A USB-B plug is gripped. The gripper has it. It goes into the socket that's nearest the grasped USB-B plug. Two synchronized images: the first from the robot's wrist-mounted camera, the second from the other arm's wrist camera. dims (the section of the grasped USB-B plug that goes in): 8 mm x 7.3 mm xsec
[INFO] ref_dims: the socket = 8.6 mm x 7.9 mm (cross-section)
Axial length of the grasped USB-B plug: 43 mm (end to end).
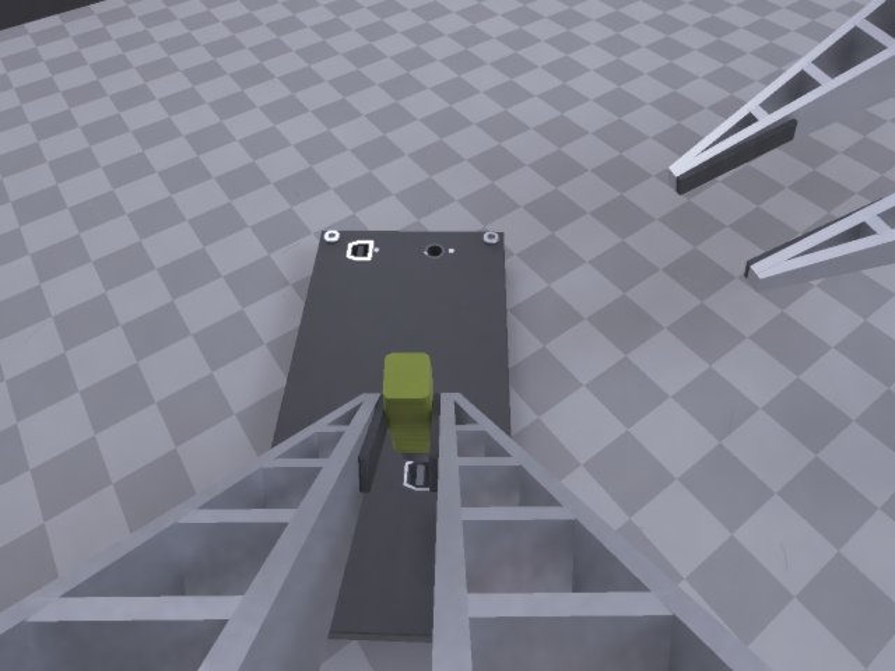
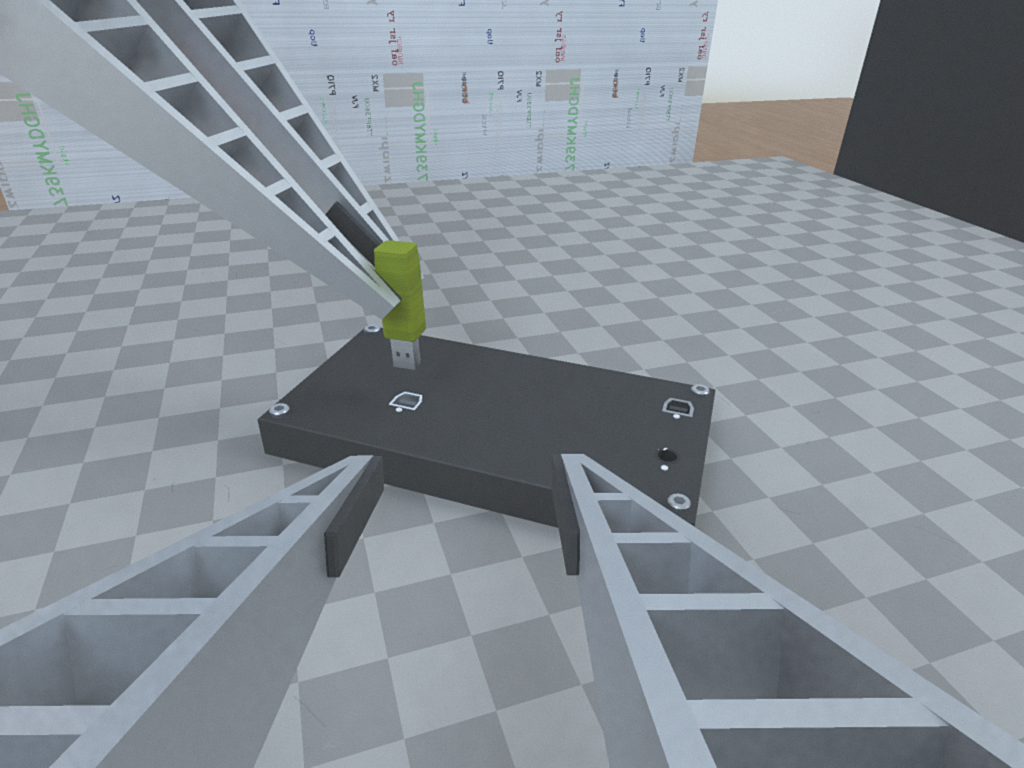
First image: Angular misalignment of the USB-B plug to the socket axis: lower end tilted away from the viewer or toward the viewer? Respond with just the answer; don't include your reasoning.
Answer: Away

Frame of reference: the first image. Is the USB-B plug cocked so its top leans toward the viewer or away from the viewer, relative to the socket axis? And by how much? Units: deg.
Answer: 2° toward

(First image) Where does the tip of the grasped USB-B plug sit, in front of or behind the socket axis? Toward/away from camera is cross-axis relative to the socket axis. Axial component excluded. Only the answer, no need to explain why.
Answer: Behind

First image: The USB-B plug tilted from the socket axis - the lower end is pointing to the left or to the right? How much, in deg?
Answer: 1° left
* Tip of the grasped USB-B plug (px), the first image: [416, 448]
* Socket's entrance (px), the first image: [420, 474]
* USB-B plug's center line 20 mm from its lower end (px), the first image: [412, 419]
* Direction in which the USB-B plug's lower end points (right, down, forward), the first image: [0.00, 0.55, 0.83]
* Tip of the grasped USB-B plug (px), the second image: [408, 363]
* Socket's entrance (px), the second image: [407, 400]
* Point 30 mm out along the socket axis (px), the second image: [401, 326]
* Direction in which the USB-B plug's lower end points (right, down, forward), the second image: [0.01, 0.84, 0.54]
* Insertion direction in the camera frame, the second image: [-0.02, 0.85, 0.53]
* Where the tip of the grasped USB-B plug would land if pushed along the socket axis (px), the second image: [411, 401]
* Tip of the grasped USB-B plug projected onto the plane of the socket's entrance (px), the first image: [419, 469]
